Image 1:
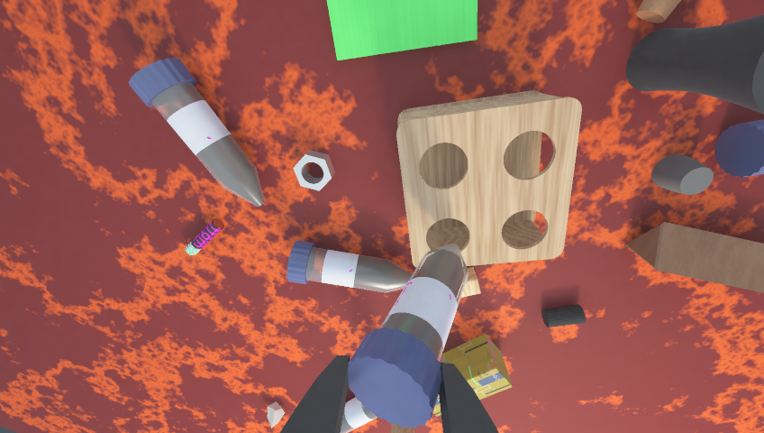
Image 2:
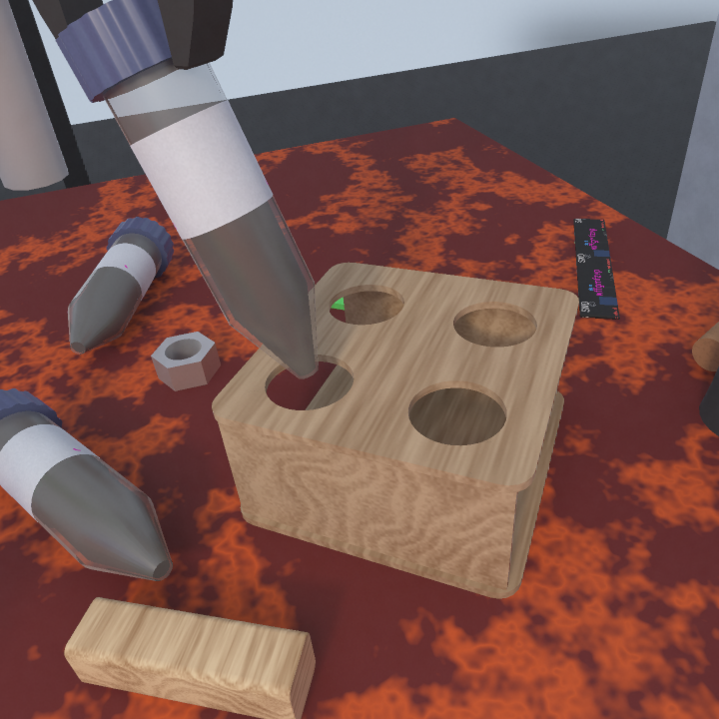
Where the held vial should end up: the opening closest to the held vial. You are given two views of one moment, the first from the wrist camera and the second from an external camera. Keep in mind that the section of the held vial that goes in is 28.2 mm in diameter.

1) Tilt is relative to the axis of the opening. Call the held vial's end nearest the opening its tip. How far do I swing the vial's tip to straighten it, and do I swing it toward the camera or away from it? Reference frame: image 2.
14°, away from the camera
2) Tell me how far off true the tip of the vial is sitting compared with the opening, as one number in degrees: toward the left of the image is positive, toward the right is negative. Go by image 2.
-17°
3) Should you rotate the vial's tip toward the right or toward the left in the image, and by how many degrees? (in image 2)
Toward the left, 17°
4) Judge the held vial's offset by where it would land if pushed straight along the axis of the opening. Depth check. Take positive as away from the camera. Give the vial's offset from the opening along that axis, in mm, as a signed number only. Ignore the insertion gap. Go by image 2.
-4.9
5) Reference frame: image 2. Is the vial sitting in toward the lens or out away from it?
in
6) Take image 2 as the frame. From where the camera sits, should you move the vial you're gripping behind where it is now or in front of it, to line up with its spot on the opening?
Behind
